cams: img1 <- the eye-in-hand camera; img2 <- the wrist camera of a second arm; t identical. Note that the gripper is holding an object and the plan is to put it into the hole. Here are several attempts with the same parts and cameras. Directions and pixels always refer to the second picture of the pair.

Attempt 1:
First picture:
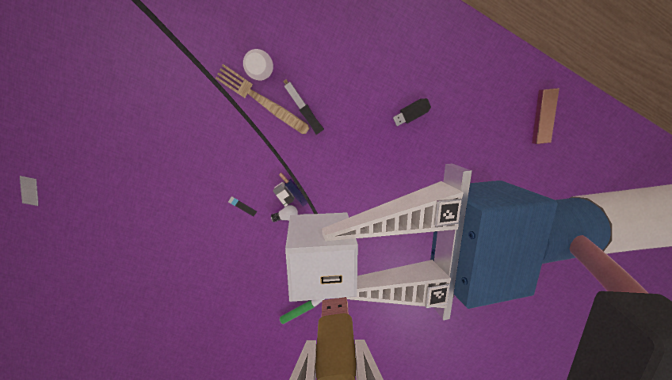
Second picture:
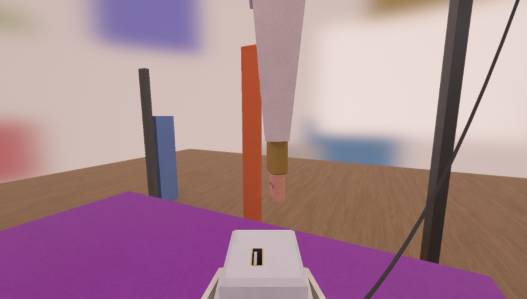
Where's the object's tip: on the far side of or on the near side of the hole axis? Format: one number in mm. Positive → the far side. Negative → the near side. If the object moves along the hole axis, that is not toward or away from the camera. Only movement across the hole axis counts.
0.7
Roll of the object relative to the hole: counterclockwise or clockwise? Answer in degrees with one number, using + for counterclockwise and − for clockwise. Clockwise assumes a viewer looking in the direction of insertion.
9
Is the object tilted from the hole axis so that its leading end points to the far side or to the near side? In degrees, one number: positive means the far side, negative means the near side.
-5
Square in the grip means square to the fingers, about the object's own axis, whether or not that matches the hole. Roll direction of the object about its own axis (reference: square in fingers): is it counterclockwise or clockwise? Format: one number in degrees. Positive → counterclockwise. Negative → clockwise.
9
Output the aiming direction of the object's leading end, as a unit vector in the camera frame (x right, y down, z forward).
[0.01, 0.99, 0.11]

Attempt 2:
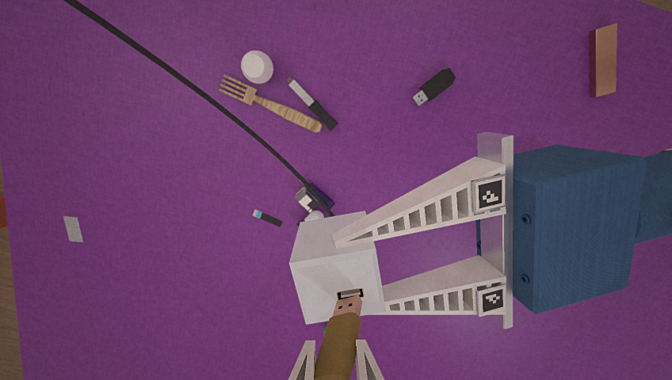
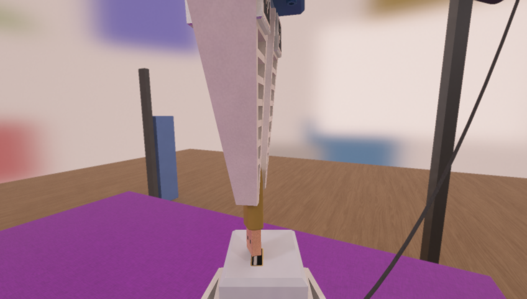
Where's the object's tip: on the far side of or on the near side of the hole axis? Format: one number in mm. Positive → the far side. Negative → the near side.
0.9
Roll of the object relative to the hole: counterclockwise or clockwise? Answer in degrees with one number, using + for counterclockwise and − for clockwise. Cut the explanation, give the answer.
17
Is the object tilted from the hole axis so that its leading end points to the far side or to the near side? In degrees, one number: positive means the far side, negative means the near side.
-13
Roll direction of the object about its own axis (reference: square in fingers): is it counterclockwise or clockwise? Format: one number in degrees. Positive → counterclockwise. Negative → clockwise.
27
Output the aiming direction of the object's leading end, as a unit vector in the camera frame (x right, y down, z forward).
[0.02, 1.00, -0.04]

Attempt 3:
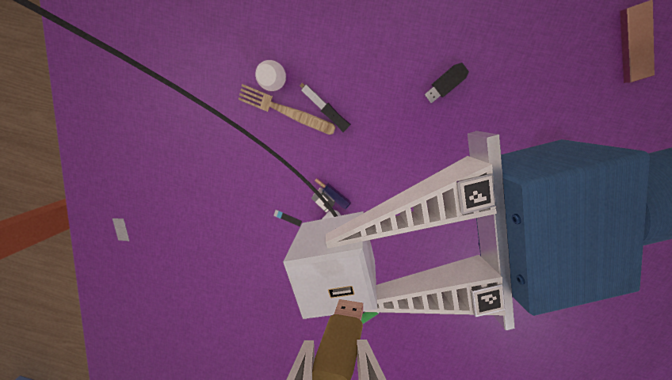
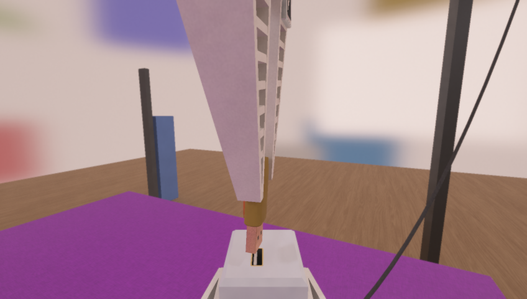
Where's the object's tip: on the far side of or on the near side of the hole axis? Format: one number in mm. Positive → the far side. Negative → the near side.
-5.4
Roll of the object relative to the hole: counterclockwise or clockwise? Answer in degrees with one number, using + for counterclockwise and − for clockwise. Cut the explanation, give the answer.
-14
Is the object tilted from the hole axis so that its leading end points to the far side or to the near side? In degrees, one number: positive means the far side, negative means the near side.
-8
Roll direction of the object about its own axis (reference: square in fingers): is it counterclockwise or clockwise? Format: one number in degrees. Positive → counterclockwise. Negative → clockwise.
0
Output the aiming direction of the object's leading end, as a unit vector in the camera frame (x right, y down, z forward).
[-0.05, 1.00, 0.06]

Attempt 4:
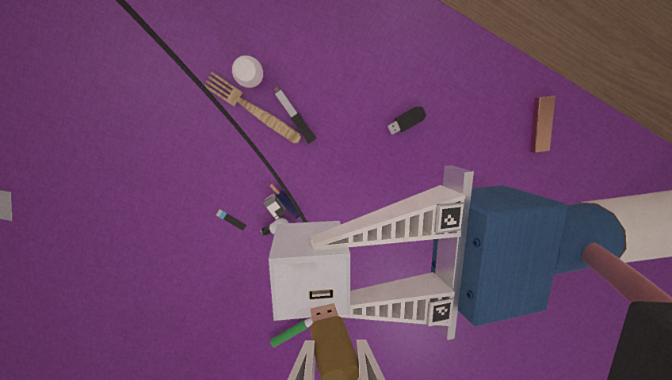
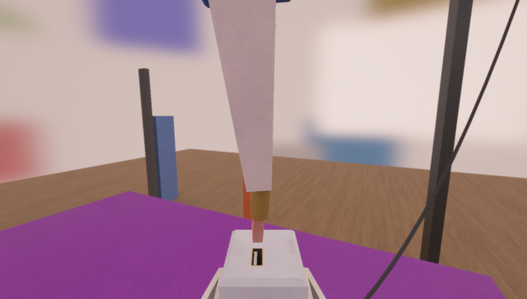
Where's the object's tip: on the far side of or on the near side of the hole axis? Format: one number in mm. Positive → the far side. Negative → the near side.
0.0
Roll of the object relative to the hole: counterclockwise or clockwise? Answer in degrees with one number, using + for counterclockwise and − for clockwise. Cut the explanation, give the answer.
5
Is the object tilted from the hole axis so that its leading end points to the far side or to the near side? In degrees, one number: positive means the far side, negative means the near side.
6
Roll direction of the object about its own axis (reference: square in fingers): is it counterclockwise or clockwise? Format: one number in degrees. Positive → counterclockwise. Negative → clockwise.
6
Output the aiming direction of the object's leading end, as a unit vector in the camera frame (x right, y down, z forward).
[-0.07, 0.96, 0.29]

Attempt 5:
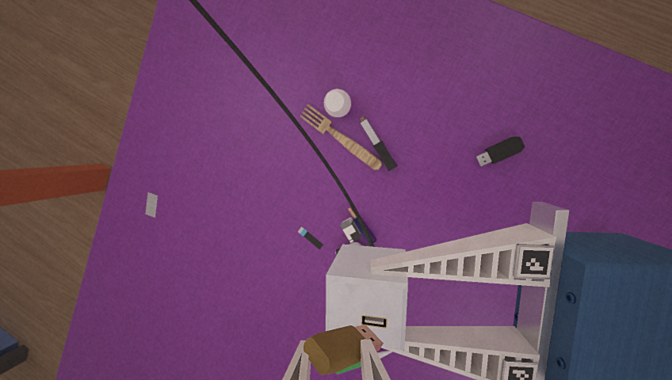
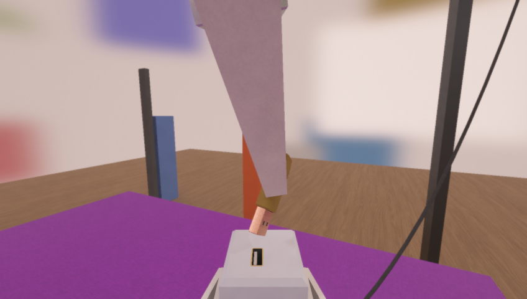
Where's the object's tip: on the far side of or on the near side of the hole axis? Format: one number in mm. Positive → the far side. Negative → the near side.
0.0
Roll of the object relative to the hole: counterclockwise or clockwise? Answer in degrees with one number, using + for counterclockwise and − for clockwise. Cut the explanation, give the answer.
-25
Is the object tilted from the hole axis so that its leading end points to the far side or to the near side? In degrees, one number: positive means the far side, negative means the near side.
-27
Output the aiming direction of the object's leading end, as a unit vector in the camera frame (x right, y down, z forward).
[-0.35, 0.90, -0.27]

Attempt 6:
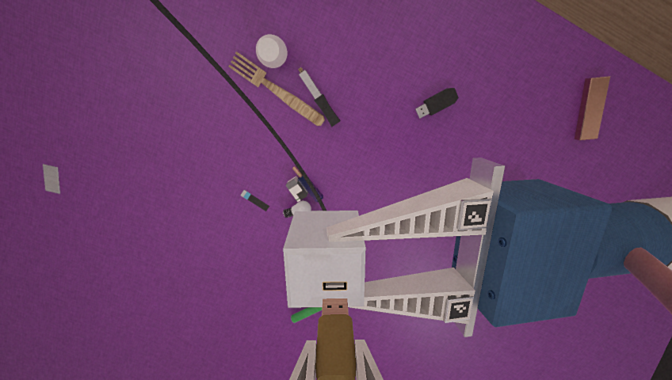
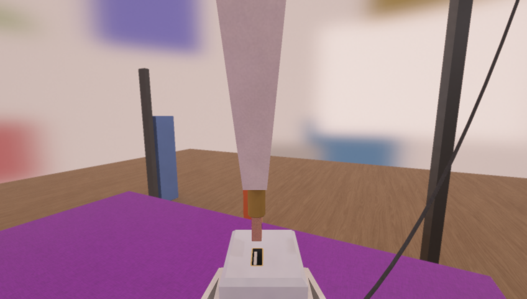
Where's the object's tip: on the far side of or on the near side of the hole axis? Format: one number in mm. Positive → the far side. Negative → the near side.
0.0
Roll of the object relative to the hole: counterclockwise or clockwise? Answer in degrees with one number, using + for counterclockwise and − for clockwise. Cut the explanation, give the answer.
0
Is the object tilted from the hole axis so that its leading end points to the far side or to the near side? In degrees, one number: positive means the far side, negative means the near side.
0
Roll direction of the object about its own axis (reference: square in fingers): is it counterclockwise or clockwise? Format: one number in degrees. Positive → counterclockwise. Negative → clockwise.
0
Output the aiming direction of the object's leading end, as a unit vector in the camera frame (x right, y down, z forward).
[0.00, 0.98, 0.19]
